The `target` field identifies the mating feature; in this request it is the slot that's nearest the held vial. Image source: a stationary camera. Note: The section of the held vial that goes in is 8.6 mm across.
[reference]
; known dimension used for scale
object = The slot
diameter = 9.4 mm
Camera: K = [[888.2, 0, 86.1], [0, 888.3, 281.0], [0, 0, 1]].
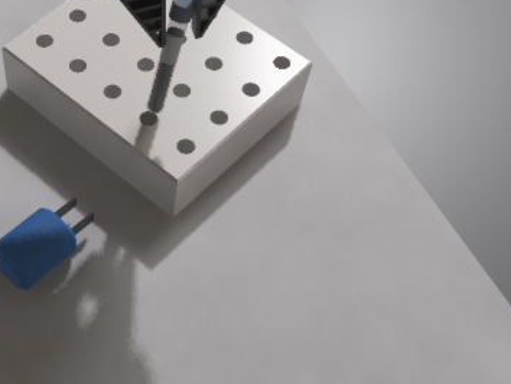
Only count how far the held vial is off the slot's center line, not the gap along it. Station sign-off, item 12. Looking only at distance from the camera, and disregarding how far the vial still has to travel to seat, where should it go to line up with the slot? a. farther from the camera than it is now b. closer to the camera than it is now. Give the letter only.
b
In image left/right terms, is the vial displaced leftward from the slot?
No
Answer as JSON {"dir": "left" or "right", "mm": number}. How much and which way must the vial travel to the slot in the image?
{"dir": "left", "mm": 2.5}
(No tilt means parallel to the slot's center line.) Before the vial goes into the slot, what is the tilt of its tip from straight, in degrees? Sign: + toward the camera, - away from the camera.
+14°
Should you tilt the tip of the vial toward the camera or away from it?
away
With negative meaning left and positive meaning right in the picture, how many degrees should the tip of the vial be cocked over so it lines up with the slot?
9°
